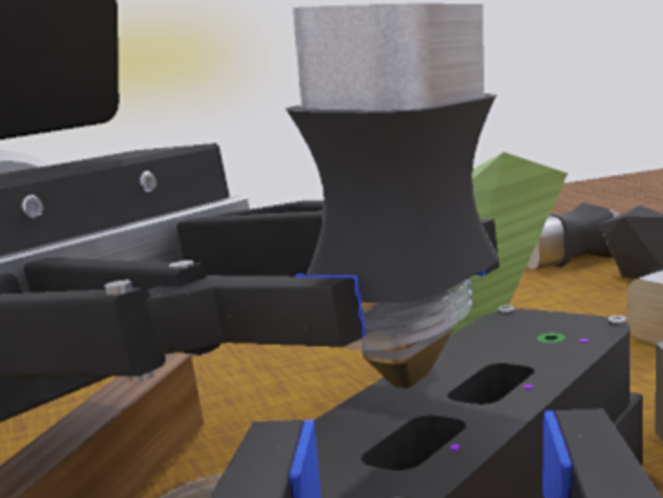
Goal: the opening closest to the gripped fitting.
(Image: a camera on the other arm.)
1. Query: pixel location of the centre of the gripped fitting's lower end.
(410,379)

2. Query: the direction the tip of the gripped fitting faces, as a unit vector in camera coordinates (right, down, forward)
[0.02, 0.93, 0.37]

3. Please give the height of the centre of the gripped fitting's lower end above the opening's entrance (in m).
0.0127

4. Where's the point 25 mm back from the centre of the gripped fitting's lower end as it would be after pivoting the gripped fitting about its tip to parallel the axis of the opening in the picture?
(400,263)

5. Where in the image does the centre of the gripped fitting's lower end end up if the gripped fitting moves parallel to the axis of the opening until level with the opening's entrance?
(415,434)

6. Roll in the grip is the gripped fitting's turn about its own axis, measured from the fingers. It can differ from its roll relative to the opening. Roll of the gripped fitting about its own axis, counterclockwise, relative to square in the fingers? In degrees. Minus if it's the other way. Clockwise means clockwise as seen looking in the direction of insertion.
4

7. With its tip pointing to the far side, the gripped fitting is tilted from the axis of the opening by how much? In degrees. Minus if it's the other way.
1

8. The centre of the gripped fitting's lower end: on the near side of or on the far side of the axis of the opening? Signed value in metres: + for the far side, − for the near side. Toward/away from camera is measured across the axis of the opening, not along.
0.0035

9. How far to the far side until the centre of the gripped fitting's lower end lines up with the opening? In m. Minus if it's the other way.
-0.0035
